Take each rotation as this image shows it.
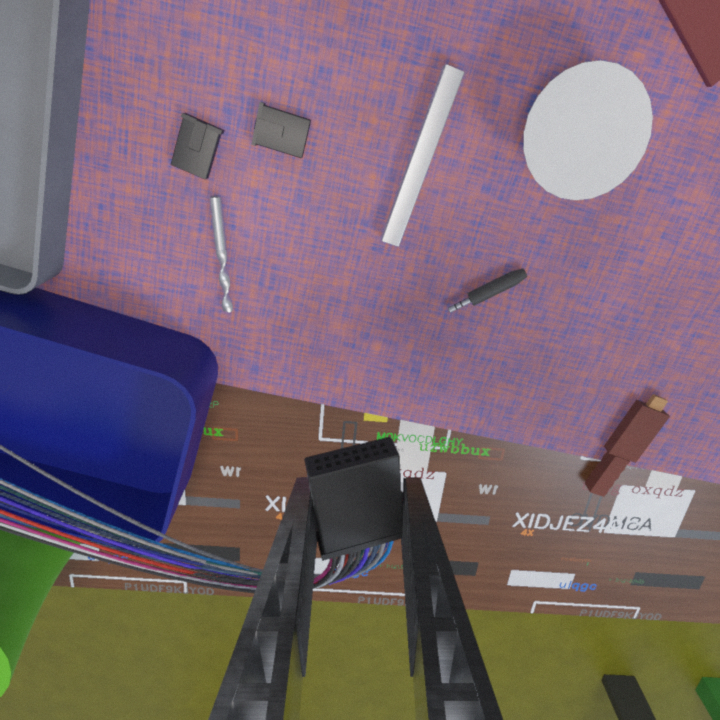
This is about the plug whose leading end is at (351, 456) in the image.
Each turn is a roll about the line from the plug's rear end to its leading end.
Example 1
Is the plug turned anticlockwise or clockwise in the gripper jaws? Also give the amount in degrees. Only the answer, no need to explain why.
15° anticlockwise

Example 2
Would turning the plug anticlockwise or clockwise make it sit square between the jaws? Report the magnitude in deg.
15° clockwise
